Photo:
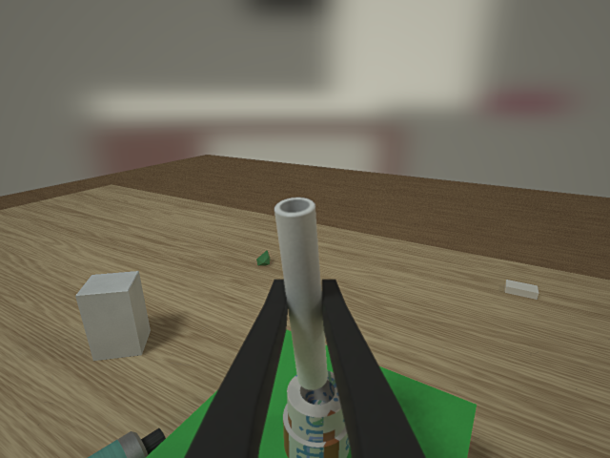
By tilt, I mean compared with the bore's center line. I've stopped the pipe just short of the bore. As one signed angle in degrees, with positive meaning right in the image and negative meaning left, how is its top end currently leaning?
-4°
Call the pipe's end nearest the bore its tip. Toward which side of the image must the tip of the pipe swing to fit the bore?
Left
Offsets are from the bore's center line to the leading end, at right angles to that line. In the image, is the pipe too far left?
Yes
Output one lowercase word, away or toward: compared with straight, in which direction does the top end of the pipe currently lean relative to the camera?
toward
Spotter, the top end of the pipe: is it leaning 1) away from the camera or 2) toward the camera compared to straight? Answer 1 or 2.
2
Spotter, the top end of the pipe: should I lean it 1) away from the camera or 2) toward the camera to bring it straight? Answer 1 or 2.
1
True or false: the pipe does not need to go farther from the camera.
False
